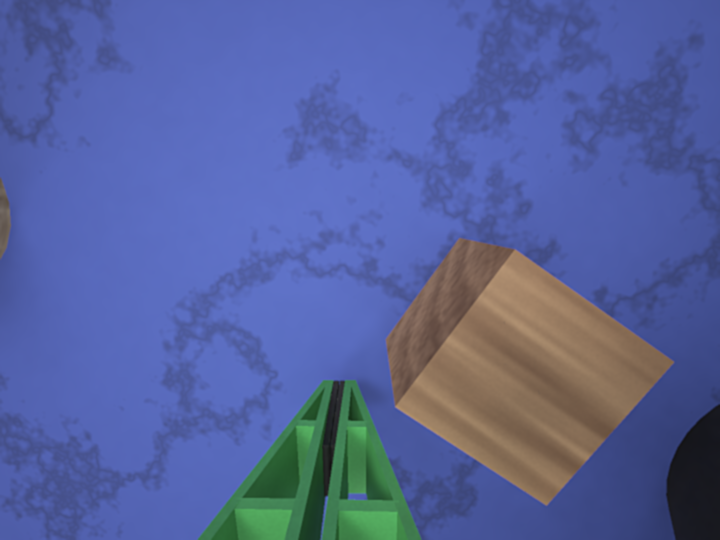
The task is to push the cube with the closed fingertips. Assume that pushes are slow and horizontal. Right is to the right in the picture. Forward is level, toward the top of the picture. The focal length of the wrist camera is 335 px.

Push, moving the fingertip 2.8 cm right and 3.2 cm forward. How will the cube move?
It slides, and turns clockwise by about 35° (seen from above).

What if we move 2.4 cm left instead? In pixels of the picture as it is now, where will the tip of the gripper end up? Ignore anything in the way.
[272, 400]

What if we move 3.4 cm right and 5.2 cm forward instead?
[445, 253]

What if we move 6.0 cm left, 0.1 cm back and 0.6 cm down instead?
[179, 391]
